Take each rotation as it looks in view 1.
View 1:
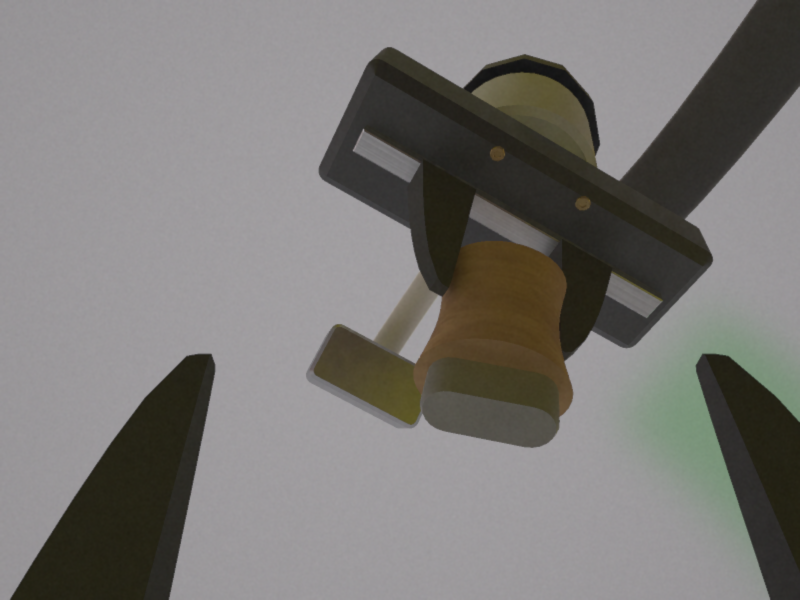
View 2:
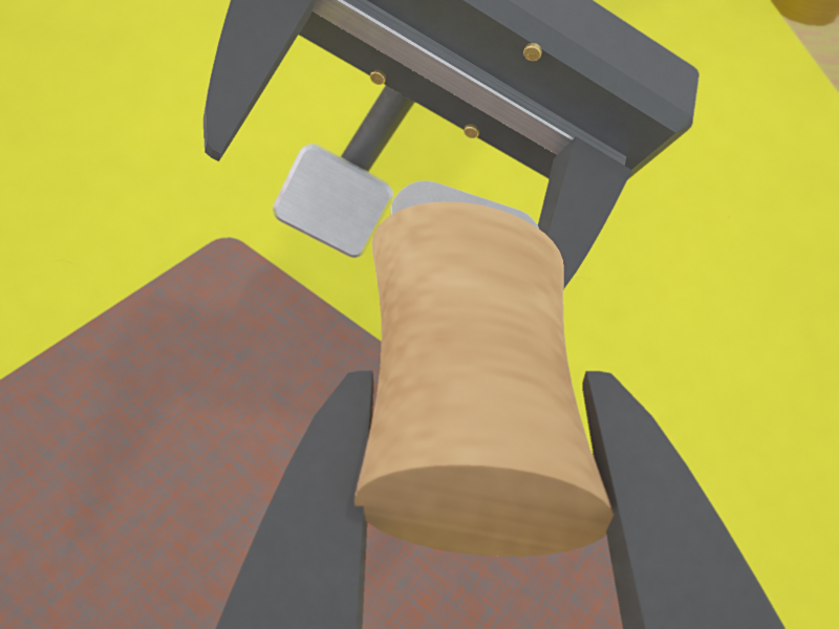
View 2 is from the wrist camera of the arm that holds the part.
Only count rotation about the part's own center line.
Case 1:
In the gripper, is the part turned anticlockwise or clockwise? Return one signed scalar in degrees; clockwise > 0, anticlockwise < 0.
-22
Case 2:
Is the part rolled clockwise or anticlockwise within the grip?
Anticlockwise
